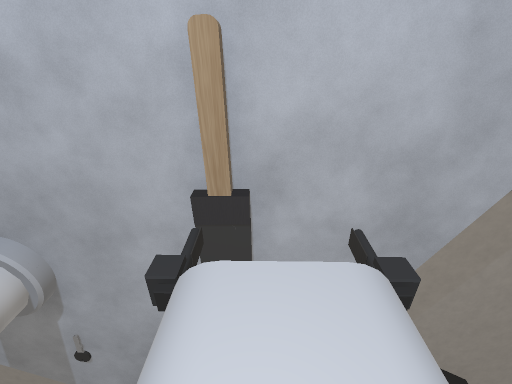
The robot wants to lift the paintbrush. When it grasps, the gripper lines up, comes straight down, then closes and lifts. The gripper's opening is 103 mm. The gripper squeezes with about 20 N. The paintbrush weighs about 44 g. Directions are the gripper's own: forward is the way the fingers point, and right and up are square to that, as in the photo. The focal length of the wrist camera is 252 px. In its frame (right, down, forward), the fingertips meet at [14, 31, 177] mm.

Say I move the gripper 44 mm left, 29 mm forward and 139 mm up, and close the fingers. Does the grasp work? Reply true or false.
false

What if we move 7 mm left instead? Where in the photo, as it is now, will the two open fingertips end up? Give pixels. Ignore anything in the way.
[192, 234] and [339, 236]

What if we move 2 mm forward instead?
[203, 233] and [349, 234]
